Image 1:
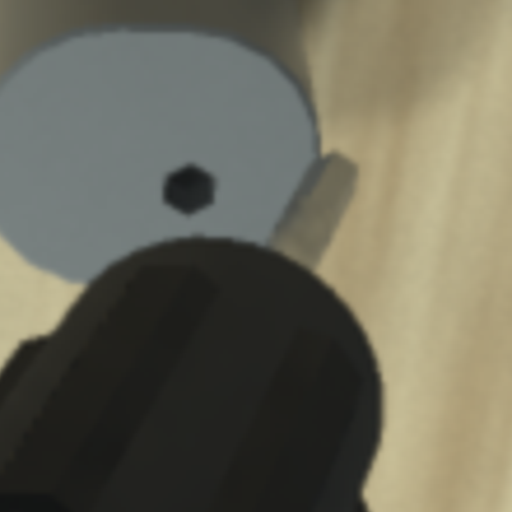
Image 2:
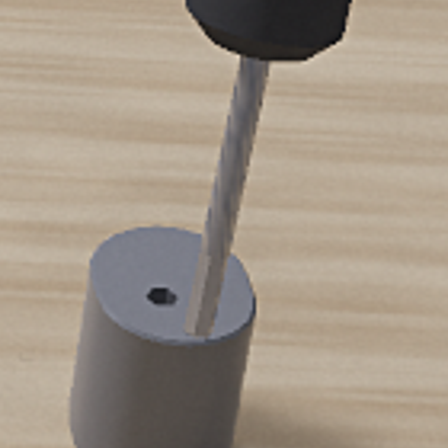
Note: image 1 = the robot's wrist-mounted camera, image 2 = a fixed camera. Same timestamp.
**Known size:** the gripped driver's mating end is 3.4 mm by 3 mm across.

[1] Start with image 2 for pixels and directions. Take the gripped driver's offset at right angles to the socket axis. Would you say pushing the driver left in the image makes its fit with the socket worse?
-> No
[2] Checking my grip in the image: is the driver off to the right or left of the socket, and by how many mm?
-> Right, 4.6 mm
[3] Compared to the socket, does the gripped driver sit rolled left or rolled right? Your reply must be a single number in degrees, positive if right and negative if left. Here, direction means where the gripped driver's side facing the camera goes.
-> +1
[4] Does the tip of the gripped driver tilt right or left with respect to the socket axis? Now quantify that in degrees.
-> 2 degrees left
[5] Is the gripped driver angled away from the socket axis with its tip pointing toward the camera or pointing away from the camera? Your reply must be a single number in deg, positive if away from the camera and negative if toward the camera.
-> -16
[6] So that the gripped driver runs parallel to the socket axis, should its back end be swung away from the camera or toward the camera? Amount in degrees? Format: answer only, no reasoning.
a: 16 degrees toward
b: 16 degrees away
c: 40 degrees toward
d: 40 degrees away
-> a
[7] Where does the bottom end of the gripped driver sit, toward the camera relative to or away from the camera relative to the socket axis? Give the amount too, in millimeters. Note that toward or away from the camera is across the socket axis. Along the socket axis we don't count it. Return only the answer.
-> 8.1 mm toward
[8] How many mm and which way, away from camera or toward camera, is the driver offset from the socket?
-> 8.1 mm toward the camera.
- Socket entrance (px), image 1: (189, 189)
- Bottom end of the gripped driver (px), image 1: (334, 175)
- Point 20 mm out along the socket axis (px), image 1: (202, 338)
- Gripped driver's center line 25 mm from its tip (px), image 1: (261, 311)
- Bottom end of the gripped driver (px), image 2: (197, 333)
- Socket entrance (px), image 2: (162, 297)
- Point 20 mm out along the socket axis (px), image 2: (185, 157)
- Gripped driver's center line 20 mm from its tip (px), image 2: (232, 170)
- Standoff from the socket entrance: 1.9 mm
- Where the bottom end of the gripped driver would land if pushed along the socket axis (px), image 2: (195, 346)
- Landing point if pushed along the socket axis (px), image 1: (332, 162)
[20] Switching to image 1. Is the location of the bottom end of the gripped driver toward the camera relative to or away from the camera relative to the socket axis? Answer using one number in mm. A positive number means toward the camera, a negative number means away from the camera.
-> +0.4
